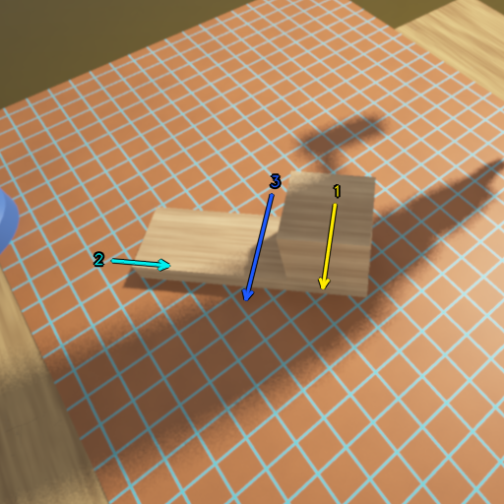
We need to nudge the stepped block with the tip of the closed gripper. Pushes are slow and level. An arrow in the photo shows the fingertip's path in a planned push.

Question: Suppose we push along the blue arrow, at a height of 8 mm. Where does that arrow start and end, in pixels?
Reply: From (271, 195) to (246, 299)

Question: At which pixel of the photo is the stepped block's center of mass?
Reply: (293, 240)

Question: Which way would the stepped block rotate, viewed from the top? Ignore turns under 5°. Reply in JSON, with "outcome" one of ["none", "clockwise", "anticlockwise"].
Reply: {"outcome": "anticlockwise"}
